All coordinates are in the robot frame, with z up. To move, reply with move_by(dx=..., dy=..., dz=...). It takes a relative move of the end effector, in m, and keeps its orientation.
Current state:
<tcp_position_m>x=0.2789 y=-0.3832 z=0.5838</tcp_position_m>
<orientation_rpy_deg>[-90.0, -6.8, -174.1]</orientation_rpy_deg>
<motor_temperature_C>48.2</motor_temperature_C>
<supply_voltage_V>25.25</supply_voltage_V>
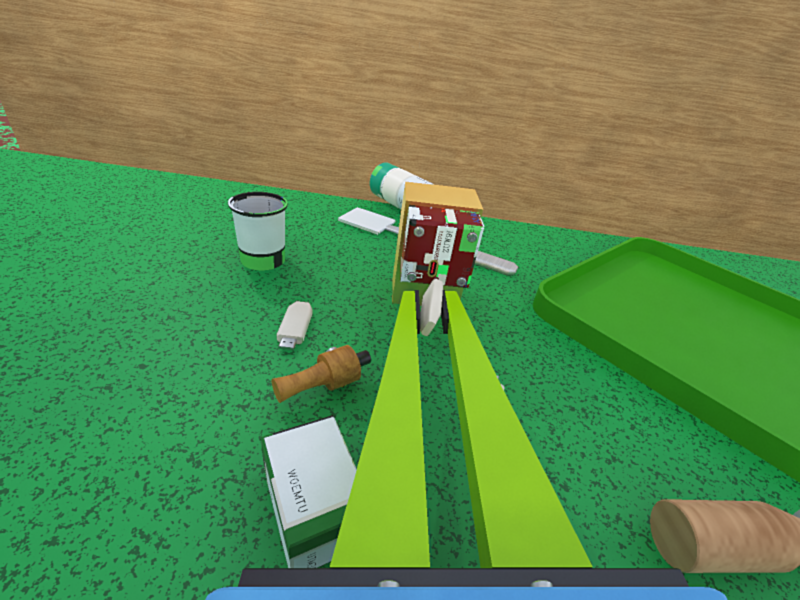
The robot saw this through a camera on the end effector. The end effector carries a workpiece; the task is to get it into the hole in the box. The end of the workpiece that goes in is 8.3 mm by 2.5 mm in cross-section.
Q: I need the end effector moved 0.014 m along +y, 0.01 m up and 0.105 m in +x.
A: move_by(dx=0.1050, dy=0.0140, dz=0.0100)

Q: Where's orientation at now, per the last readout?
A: [-90.0, -6.8, -174.1]
